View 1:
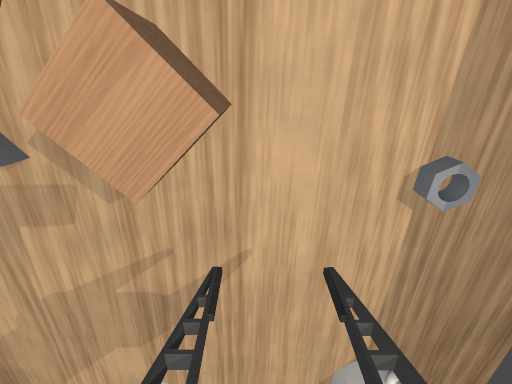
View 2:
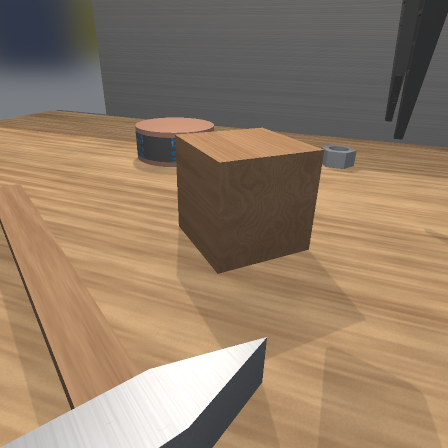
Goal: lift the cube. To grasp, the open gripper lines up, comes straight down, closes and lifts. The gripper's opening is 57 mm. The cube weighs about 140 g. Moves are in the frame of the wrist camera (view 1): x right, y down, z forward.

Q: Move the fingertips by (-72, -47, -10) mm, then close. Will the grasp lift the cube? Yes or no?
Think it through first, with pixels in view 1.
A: Open fingertips: (81, 185) and (190, 186)
Their height above the table: 54 mm
Way in: clear.
The fingers overlap it by 8 mm from their tips.
They meet a corner or a slope.
That's too steep for friction to hold.
Answer: No

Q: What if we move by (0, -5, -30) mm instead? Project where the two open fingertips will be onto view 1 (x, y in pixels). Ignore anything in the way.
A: (213, 280) and (341, 280)

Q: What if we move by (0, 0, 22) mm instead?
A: (226, 259) and (314, 259)

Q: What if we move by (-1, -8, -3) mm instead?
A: (218, 256) and (322, 256)
